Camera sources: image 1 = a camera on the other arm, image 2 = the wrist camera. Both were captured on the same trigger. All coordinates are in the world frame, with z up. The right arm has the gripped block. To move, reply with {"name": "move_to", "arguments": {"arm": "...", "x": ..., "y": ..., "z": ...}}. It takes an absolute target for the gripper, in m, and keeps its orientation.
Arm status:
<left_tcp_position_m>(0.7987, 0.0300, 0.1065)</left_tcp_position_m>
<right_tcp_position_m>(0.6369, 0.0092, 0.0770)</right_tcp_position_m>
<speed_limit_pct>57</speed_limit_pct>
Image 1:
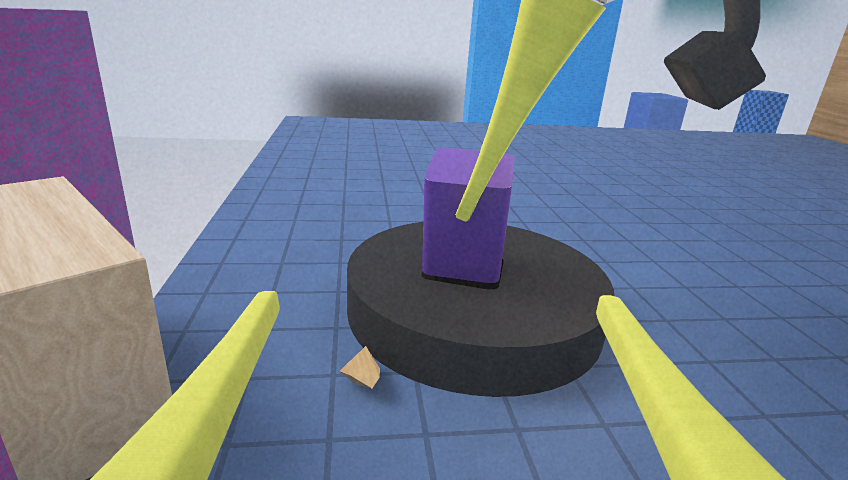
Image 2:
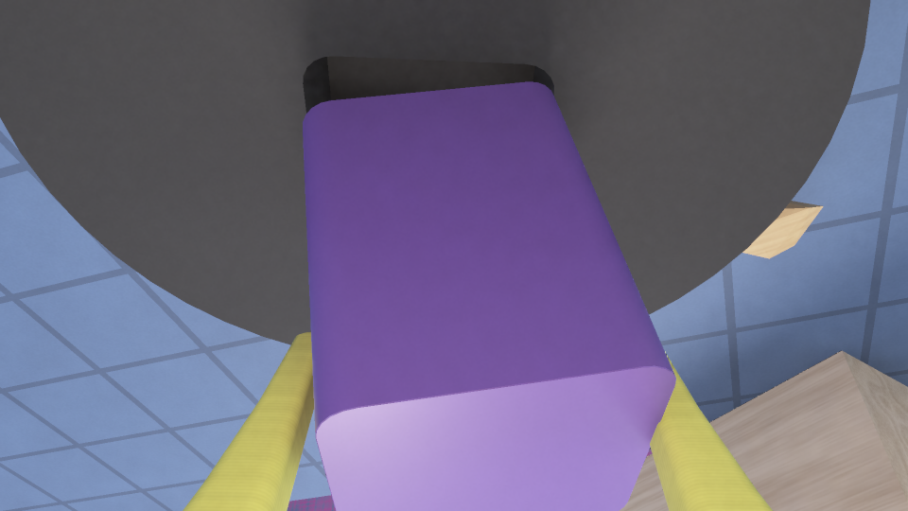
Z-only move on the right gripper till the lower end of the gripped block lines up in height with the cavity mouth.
{"name": "move_to", "arguments": {"arm": "right", "x": 0.6369, "y": 0.0092, "z": 0.0692}}
